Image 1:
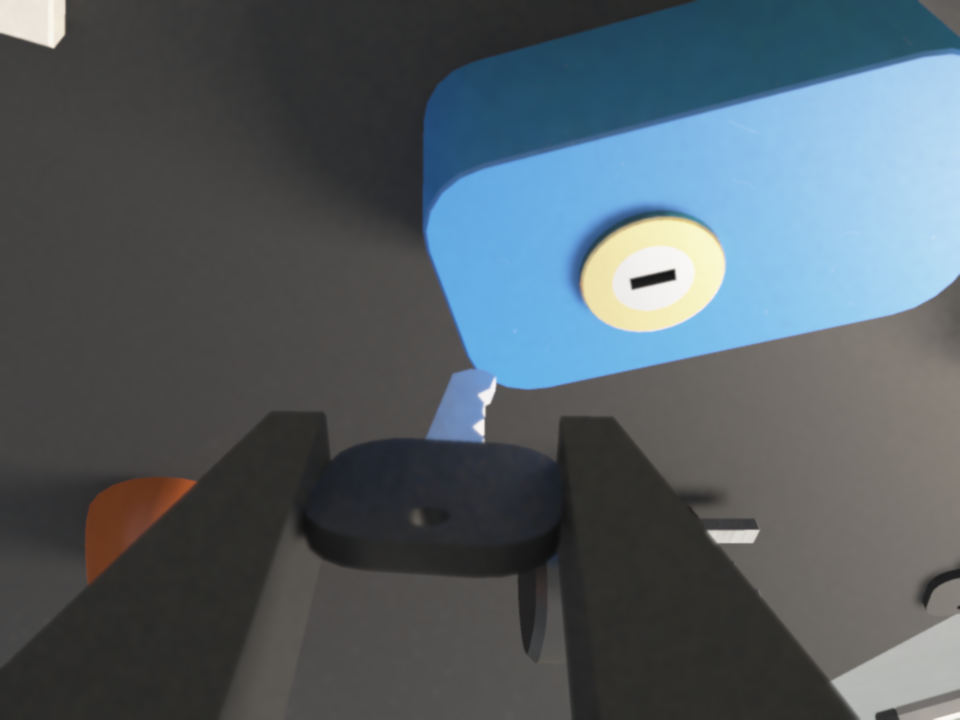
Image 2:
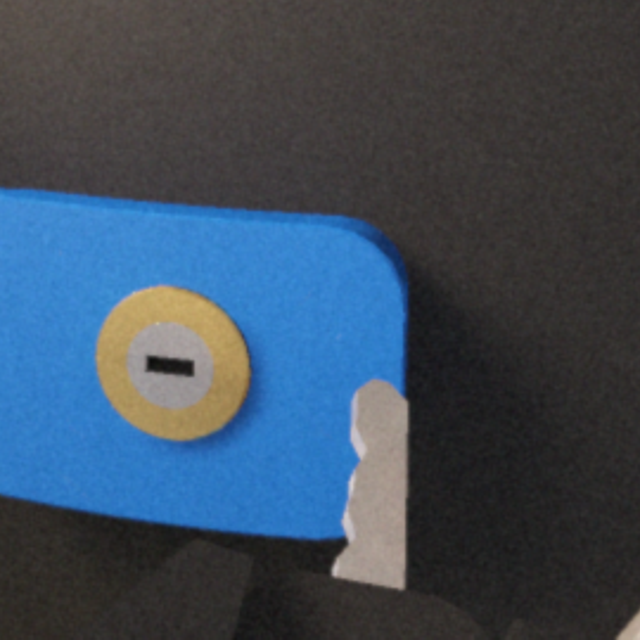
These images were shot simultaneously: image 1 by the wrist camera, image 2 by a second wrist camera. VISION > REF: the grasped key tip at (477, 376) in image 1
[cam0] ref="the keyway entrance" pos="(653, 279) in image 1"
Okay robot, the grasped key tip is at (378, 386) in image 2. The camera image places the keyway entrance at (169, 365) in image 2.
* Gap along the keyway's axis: 11.2 mm

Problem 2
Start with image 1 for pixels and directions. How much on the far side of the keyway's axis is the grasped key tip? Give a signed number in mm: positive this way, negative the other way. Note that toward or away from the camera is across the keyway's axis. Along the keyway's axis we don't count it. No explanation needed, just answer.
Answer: 3.5

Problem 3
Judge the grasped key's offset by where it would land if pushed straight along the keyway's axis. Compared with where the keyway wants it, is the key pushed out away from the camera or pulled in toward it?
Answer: Pushed out
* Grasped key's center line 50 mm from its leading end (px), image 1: (432, 519)
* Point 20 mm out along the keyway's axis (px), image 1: (680, 366)

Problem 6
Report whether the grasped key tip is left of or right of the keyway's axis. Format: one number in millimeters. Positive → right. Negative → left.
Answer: -30.1

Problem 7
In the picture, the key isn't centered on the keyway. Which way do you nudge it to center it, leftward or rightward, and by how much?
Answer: Rightward, 30.1 mm
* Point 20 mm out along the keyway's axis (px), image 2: (128, 396)
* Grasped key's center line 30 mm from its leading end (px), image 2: (368, 573)
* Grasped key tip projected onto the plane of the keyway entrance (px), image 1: (474, 329)

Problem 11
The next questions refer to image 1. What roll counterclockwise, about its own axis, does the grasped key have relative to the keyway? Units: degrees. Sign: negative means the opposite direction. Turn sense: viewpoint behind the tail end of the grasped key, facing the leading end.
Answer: -15

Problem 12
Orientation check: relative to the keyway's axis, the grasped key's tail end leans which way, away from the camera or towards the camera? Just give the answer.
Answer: Towards
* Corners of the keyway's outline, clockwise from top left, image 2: (145, 354), (194, 360), (194, 377), (145, 371)
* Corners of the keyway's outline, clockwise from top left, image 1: (629, 278), (675, 267), (676, 280), (631, 290)

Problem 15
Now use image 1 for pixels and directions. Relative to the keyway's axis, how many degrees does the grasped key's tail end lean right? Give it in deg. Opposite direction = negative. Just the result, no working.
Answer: -1

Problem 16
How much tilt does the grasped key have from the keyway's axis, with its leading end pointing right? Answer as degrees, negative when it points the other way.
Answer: 1
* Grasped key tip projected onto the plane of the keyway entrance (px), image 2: (381, 368)
